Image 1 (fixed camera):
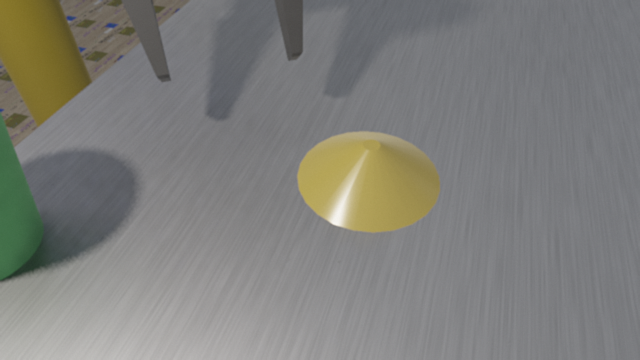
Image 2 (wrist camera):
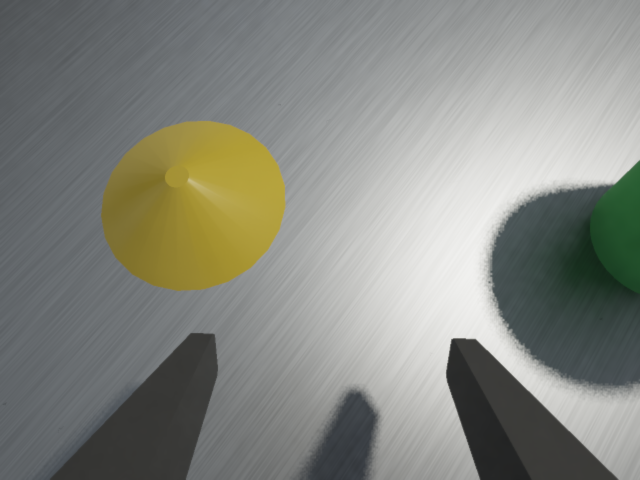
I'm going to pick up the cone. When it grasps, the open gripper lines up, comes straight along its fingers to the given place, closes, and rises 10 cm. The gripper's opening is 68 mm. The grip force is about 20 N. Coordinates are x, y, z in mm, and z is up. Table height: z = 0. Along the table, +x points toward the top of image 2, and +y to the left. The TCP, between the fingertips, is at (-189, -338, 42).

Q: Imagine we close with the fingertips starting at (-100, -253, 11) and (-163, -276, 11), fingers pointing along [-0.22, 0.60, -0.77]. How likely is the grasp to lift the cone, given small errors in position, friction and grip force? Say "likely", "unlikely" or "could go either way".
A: unlikely

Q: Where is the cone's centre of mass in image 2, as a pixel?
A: (189, 194)
